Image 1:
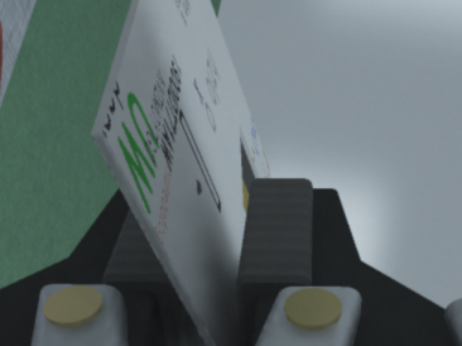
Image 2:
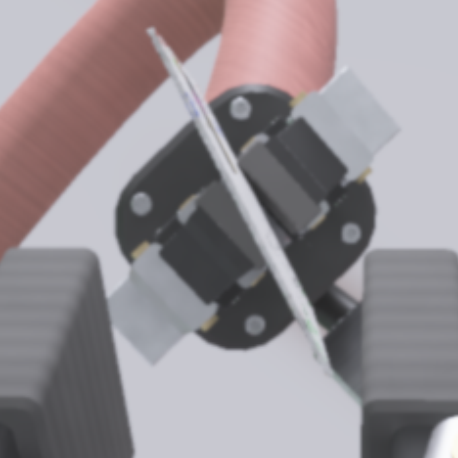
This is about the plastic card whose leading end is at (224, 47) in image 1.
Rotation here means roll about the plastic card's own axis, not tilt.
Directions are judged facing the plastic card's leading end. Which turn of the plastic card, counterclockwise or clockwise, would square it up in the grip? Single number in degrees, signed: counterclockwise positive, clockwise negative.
15.4
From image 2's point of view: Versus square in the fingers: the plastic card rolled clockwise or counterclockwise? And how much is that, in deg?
clockwise, 15.4°
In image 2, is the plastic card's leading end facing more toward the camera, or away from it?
toward
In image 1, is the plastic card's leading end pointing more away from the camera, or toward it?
away
